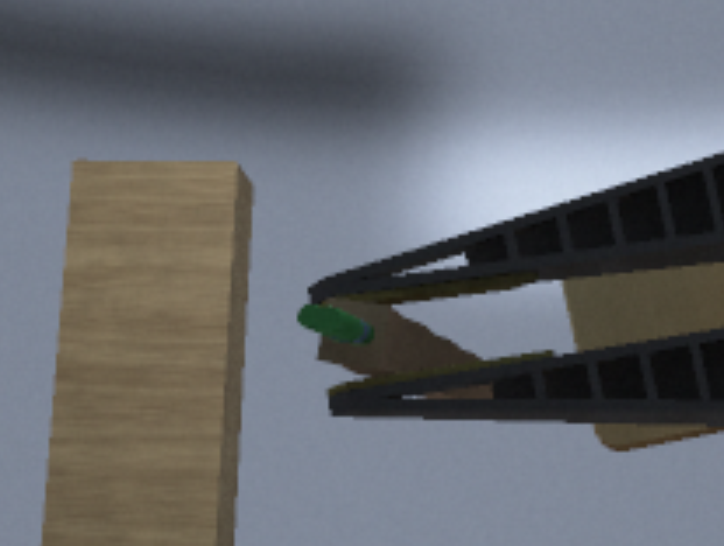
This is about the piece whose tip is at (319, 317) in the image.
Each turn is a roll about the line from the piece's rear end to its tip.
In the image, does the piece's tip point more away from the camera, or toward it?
toward
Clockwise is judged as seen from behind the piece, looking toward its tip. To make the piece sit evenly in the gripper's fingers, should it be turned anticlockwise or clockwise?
clockwise
